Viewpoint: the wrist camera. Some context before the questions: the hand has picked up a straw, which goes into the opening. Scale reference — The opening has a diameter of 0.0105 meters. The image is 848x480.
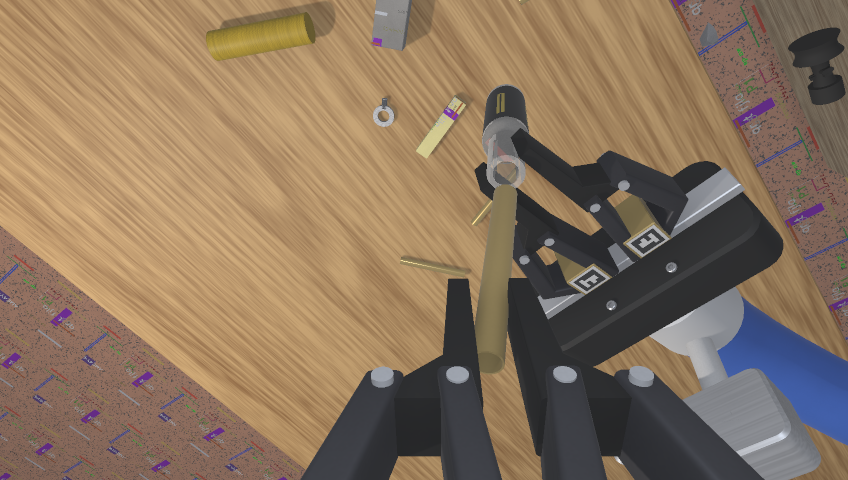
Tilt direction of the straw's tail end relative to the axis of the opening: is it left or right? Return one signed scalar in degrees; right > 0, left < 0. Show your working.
Tip at (505, 194)
50 mm back along its center line: (496, 279)
If it were straight, that would be at (505, 266)
The difference has a component of 9.7 px left
At about 3.35 px/mm, that's 9.7 / 3.35 = 2.9 mm
Its tail end leans asin(2.9 / 50) = 3° that way, so its tip points right
=> -3
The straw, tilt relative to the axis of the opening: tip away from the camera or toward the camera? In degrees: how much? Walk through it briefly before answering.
Tip at (505, 194)
50 mm back along its center line: (496, 279)
If it were straight, that would be at (505, 266)
The difference has a component of 13.8 px away from the camera
At about 2.74 px/mm, that's 13.8 / 2.74 = 5.0 mm
Its tail end leans asin(5.0 / 50) = 6° that way, so its tip points toward the camera
=> Toward, 6 deg
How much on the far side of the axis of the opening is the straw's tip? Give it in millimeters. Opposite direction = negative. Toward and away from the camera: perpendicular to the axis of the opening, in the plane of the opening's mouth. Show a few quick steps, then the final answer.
Tip at (505, 194), opening at (505, 173)
Gap along the axis ≈ 14.9 mm
Pushed straight in, it lands at (505, 178)
Its miss has a component of 5.4 px away from the camera
Scale that way ≈ 2.27 px/mm
Offset = 5.4 / 2.27 = 2.4 mm
=> 2.4
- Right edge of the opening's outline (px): (519, 173)
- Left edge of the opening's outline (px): (492, 173)
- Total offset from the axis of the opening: 2.4 mm
